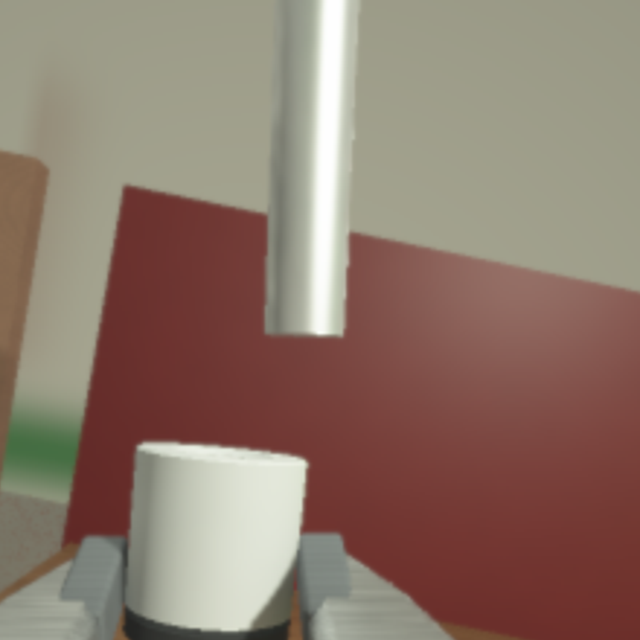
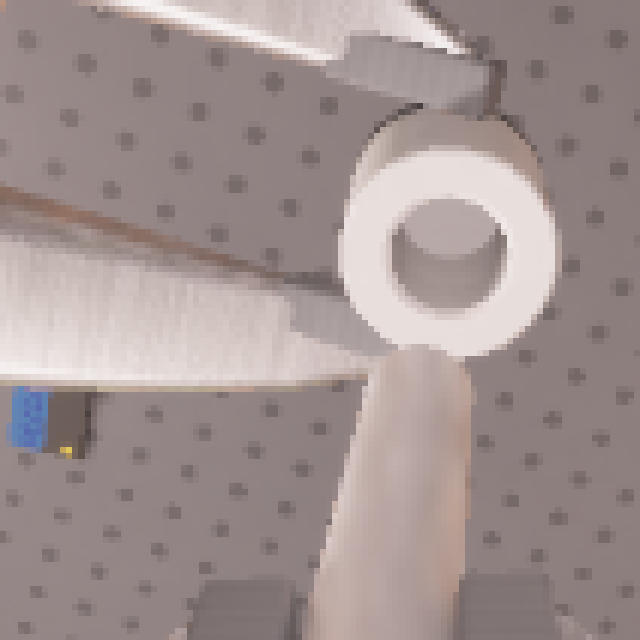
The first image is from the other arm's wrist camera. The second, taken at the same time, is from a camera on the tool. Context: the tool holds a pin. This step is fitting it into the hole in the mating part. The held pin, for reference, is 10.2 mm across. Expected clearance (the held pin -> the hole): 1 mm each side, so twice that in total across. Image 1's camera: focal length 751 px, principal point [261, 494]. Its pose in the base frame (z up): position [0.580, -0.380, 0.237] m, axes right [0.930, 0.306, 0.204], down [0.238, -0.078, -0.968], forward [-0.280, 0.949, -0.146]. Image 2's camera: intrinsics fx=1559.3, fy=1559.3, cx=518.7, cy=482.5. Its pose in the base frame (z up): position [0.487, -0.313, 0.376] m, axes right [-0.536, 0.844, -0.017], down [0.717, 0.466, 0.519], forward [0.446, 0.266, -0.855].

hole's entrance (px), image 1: [222, 452]
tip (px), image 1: [304, 335]
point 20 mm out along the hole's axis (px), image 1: [236, 298]
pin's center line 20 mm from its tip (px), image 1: [310, 171]
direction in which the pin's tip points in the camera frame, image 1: [-0.03, 0.99, 0.16]
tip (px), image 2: [419, 395]
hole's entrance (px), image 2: [450, 257]
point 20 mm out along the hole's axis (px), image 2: [450, 323]
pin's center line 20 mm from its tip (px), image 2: [408, 469]
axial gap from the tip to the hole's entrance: 16.1 mm
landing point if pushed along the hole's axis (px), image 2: [422, 337]
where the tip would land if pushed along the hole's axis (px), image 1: [291, 459]

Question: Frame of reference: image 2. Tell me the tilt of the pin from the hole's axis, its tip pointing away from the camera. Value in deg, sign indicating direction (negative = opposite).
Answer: 4

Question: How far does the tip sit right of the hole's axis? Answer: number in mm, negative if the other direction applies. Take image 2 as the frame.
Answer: -2.7

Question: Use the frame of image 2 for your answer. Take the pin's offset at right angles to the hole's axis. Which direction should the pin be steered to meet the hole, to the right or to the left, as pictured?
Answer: It should be steered to the right.

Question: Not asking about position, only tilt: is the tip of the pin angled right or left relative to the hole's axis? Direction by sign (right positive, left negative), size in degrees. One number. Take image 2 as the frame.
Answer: 2

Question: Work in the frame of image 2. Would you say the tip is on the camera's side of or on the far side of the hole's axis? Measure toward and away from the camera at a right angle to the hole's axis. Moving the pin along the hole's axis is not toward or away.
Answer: far side

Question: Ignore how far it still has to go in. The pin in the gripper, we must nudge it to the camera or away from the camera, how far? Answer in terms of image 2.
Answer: To the camera, 8.8 mm.

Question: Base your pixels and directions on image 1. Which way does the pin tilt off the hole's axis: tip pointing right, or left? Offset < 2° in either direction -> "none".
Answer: right

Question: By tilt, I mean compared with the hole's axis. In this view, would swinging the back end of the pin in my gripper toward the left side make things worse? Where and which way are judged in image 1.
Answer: Yes

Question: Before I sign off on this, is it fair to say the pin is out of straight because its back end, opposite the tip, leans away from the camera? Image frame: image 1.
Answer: No

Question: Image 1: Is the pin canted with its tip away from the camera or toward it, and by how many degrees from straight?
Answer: Tip away from the camera, 3°
